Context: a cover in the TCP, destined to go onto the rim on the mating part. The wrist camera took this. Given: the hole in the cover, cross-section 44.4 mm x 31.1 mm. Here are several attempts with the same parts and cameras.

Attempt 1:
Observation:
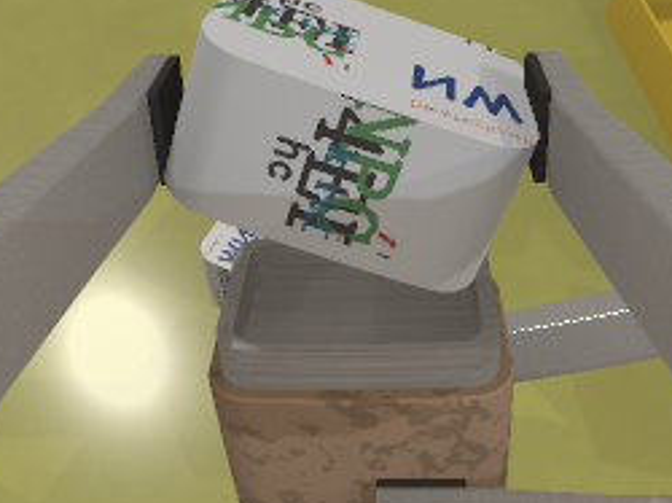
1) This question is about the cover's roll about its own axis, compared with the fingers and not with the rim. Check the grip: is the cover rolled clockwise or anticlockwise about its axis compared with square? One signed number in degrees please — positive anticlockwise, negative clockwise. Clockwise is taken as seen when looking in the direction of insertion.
-5

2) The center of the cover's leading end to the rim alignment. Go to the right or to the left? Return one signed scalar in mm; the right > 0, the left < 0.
3.6

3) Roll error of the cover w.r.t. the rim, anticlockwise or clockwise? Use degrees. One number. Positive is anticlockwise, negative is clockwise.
-5

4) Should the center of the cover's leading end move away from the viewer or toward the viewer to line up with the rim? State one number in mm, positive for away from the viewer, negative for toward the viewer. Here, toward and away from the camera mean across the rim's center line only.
-10.0

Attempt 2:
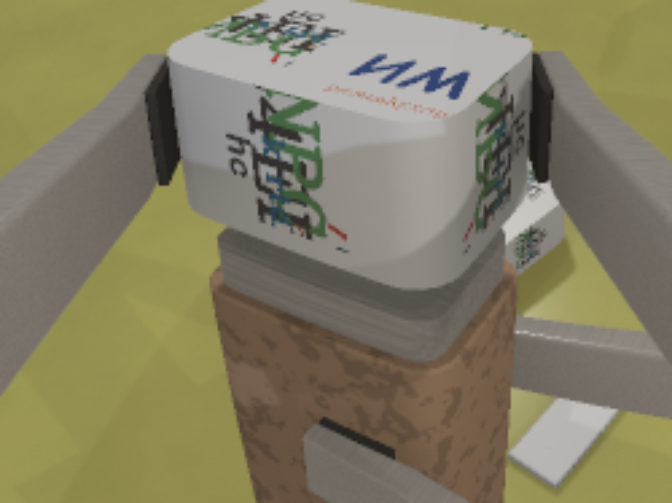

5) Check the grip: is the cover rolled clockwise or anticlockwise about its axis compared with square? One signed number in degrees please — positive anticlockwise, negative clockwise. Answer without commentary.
-31

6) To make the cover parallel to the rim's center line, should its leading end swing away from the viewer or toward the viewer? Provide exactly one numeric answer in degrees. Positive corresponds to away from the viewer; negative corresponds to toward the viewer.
0

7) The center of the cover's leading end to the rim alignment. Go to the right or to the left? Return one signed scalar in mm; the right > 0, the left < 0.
0.4

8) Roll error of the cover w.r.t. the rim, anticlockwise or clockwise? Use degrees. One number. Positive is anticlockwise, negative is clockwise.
0

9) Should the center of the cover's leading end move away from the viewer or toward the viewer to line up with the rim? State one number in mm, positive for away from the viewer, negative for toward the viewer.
0.3

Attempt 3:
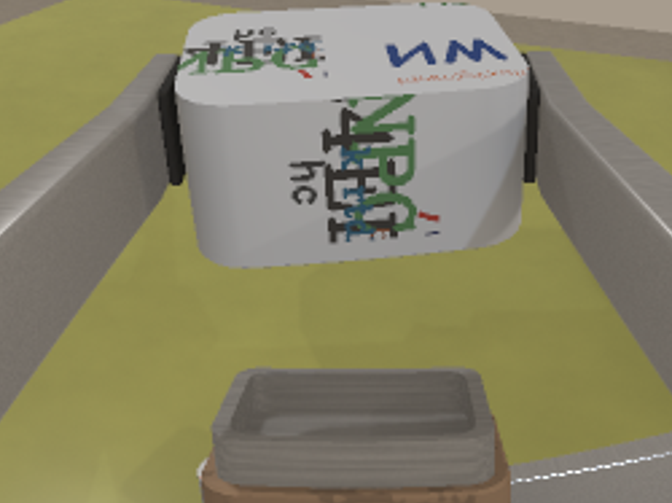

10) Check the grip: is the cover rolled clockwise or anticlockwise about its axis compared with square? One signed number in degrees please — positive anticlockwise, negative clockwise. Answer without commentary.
8

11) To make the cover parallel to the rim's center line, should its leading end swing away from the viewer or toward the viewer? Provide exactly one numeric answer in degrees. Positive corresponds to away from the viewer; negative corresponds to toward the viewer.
-22

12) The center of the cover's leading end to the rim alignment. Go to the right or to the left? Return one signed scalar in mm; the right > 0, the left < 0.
-1.1

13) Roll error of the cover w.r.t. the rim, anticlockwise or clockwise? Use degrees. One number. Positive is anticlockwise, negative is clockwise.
8

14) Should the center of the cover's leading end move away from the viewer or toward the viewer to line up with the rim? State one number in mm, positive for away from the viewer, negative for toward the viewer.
-6.2

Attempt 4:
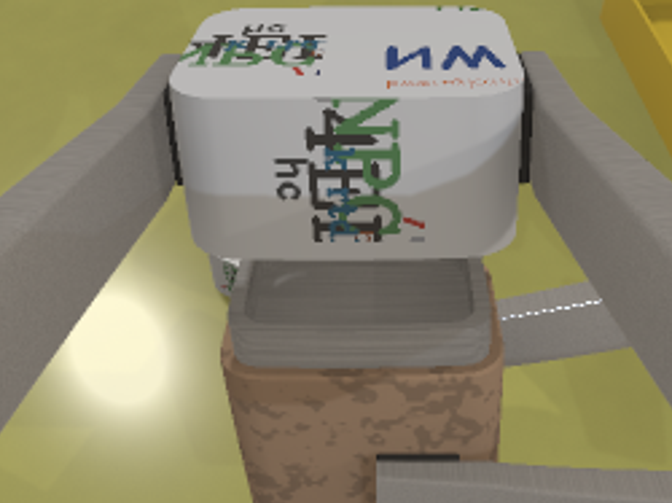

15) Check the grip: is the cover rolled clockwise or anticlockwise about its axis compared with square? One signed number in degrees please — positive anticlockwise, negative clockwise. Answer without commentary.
0

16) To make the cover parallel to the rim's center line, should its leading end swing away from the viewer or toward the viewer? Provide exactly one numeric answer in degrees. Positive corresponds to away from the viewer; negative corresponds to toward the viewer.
0

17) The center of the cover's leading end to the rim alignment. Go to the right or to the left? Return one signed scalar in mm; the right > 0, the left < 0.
0.0

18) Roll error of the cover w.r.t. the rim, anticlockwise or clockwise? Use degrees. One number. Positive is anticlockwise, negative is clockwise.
0

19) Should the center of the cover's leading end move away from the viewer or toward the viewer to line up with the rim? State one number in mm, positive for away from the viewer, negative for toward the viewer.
0.0

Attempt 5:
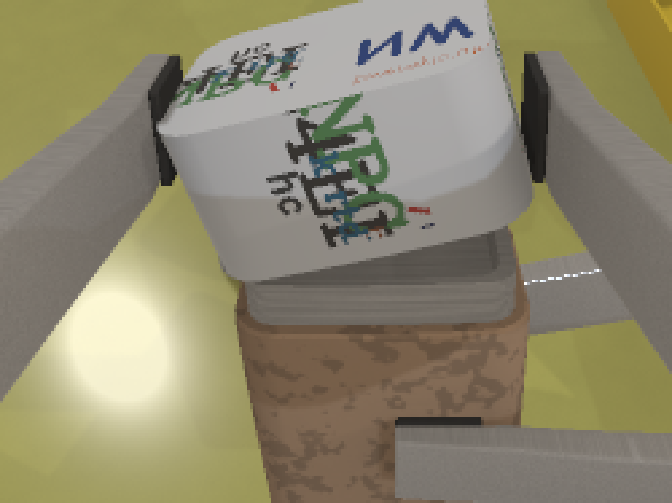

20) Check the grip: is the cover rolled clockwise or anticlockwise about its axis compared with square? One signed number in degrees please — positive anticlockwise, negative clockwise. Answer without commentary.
-3

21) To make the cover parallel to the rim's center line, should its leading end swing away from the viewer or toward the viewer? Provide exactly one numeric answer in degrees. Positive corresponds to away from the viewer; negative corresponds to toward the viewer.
0

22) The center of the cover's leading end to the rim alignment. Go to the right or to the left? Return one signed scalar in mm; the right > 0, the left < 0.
0.0

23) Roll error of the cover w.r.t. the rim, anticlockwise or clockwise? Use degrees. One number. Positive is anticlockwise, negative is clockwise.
-3

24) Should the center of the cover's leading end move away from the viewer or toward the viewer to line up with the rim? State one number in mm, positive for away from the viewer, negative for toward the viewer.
-0.1
